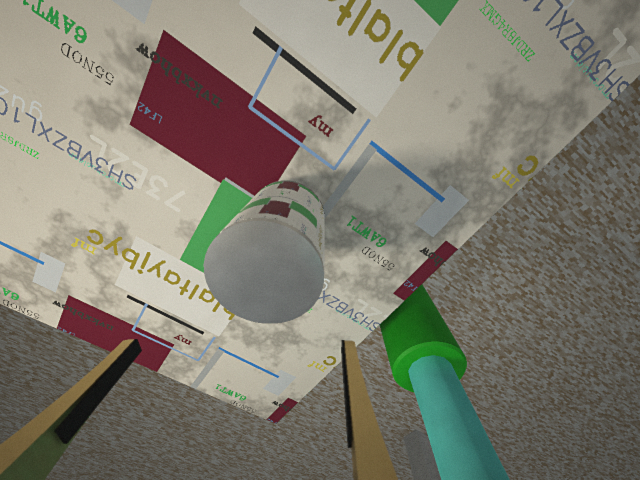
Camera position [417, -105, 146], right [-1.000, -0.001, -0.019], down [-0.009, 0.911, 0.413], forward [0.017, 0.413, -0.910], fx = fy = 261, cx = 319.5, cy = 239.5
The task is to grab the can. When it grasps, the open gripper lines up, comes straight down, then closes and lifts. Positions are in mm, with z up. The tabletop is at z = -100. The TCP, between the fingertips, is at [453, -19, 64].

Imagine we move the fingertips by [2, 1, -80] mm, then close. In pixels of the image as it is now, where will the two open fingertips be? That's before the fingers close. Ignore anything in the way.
[211, 257] and [332, 257]

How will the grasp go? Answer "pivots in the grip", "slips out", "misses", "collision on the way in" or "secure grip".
secure grip

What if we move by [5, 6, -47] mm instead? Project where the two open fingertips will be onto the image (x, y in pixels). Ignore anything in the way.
[185, 290] and [327, 290]
